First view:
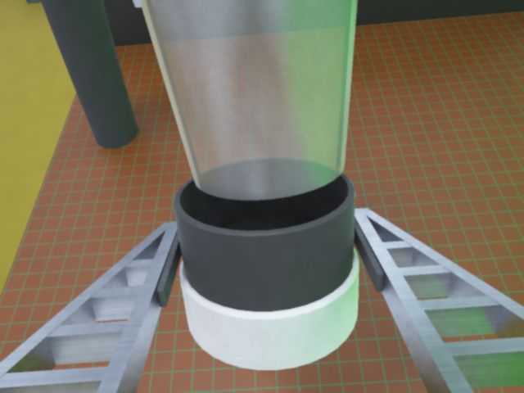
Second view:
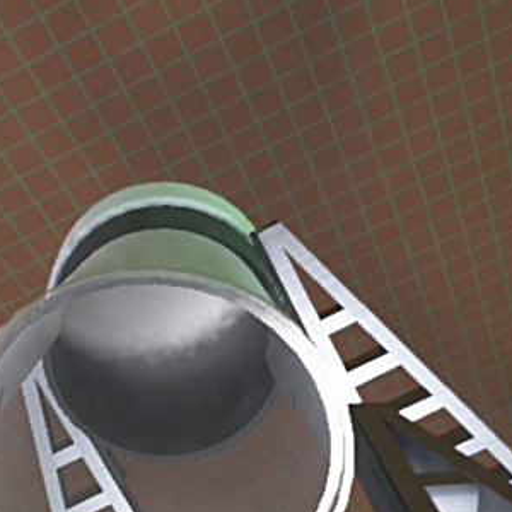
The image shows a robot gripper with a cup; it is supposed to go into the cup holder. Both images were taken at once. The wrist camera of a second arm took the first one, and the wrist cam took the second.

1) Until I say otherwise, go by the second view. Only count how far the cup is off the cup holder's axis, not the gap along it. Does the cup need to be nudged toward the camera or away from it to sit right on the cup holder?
Away from it
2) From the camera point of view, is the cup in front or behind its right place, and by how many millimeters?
In front, 5 mm
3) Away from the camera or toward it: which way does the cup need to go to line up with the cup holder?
away
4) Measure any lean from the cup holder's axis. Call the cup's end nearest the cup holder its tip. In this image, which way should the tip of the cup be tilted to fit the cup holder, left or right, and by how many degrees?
Left, 2.7 degrees
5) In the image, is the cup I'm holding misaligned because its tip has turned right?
Yes
